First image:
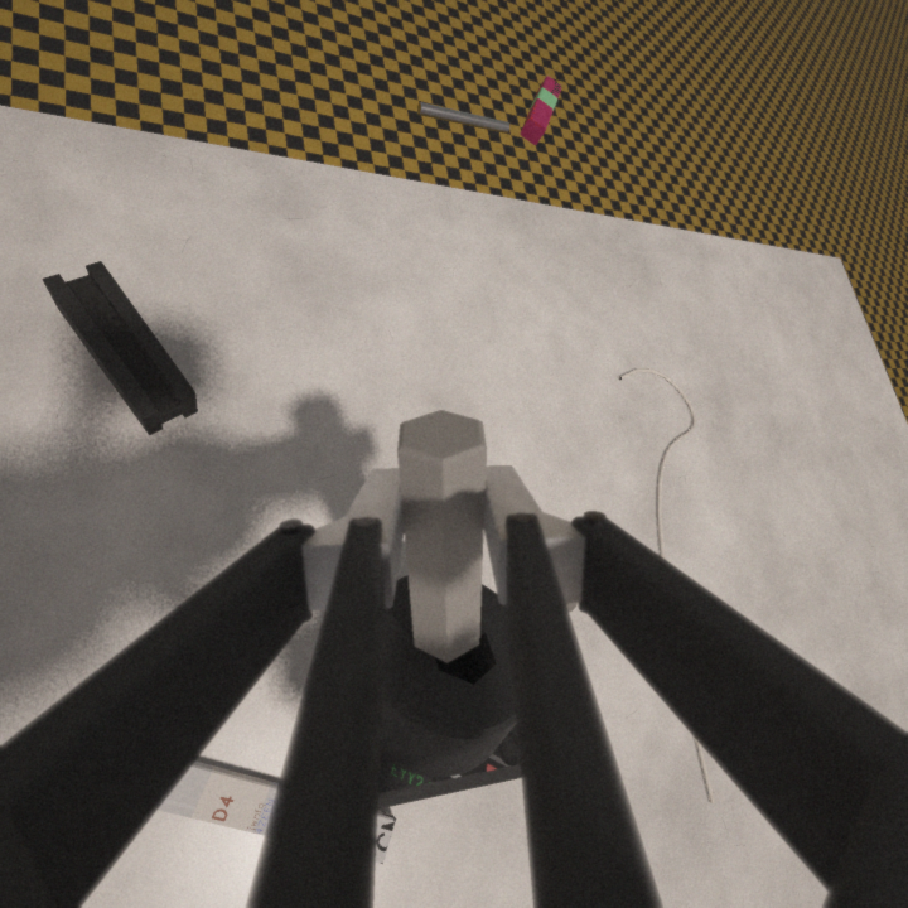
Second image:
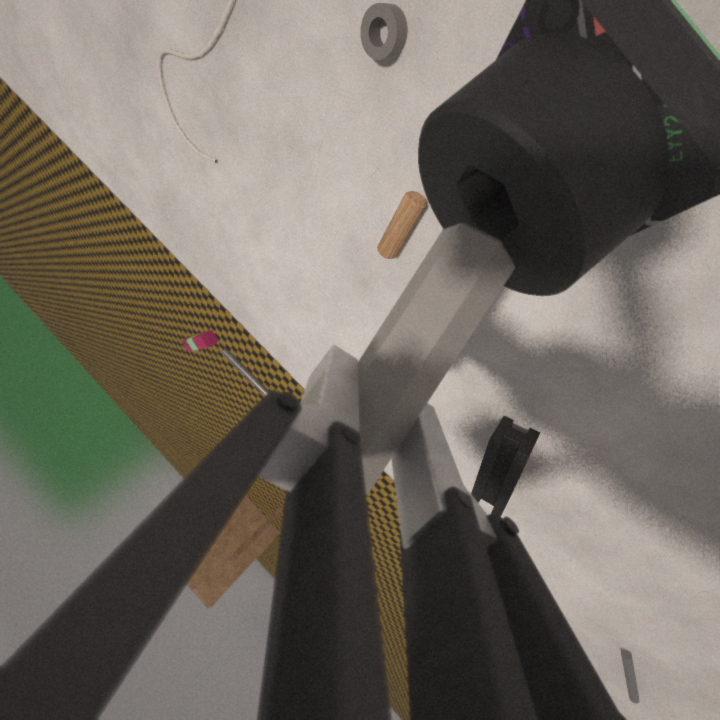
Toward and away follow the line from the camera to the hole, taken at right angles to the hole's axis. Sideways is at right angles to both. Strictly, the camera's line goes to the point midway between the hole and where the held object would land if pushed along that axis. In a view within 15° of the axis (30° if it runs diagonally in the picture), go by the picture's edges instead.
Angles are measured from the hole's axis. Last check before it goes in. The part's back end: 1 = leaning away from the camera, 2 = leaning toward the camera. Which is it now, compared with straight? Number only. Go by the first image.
2

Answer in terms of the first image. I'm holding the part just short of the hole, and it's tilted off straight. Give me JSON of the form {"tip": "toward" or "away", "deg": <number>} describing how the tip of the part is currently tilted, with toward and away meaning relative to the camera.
{"tip": "away", "deg": 8}

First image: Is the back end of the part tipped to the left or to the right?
left

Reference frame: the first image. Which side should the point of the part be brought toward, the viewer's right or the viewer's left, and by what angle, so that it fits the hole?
The viewer's left, 16°

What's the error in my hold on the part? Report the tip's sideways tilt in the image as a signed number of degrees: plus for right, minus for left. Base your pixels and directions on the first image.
16°

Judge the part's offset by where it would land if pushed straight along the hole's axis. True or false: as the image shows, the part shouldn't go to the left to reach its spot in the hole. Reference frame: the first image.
True

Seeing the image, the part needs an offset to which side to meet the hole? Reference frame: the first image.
The right

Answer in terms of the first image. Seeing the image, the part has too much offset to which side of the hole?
The left

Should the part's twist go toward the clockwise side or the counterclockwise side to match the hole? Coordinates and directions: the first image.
counterclockwise

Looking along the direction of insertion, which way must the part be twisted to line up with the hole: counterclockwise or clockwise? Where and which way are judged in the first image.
counterclockwise

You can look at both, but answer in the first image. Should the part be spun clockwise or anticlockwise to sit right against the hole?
anticlockwise
